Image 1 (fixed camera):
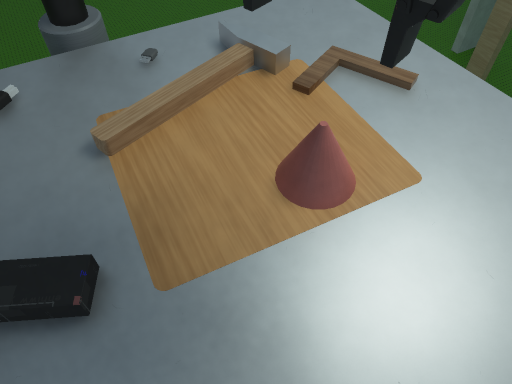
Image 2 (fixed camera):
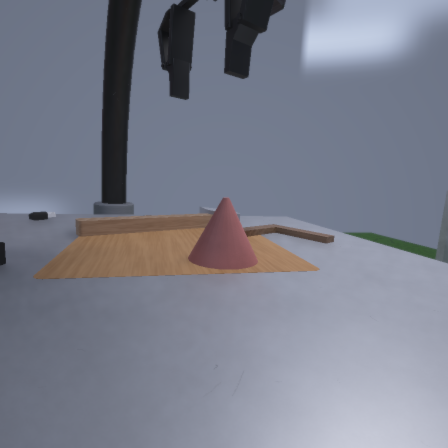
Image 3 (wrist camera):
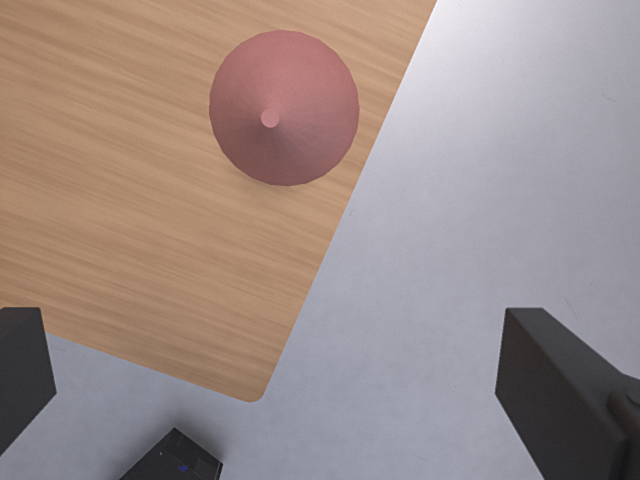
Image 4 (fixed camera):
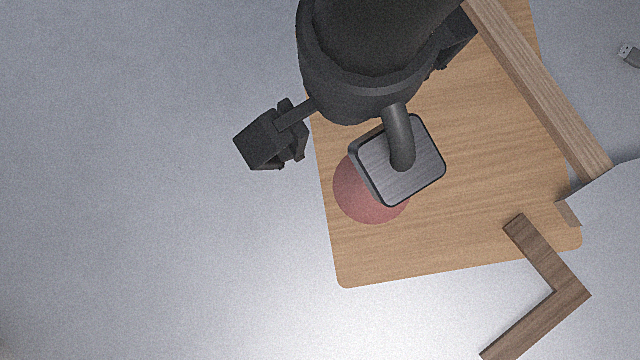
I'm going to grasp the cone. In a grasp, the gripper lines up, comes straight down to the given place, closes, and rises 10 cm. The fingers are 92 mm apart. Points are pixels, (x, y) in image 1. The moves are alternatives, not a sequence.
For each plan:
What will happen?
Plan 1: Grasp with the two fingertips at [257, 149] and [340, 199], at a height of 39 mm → The fingers miss it, and close on air.
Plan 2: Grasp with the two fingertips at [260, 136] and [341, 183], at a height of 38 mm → It slips out as the fingers close.
